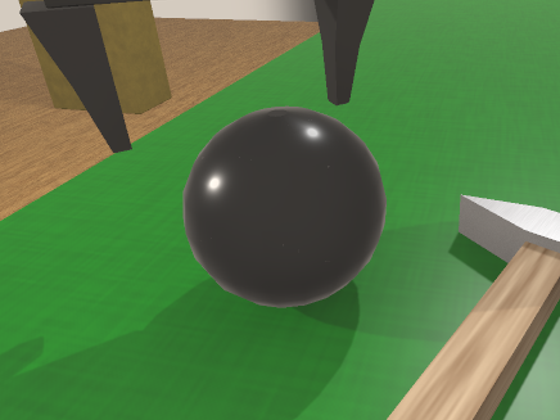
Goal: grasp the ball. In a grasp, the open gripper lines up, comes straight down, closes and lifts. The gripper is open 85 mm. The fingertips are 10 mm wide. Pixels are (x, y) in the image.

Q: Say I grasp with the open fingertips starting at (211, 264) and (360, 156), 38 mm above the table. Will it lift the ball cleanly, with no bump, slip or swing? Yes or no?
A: Yes
